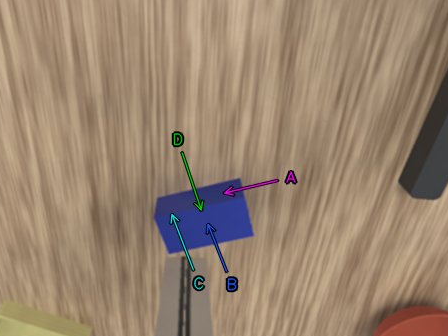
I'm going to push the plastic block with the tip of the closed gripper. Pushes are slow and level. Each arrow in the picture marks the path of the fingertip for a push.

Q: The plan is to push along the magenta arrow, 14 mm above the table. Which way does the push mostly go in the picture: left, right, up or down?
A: left

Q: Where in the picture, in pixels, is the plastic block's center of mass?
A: [204, 216]

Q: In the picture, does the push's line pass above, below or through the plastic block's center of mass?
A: Above it

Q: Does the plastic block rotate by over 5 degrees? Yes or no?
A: Yes
